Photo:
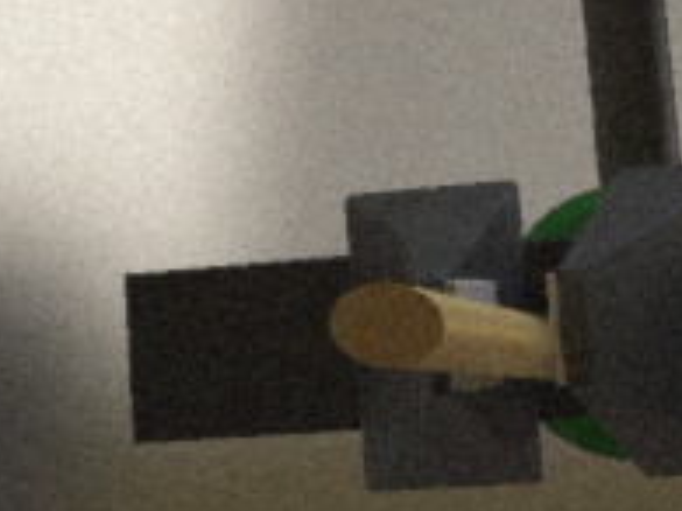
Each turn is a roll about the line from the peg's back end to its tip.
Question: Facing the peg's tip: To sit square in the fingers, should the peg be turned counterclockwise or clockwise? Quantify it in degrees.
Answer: counterclockwise, 8°

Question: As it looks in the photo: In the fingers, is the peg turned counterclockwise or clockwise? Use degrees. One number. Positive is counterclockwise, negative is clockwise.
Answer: -8

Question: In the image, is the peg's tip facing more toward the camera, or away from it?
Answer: toward

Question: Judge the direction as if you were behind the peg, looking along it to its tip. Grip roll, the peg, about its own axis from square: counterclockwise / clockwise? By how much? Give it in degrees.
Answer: counterclockwise, 8°

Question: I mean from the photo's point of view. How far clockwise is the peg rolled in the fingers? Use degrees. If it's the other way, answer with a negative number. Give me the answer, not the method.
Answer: 8
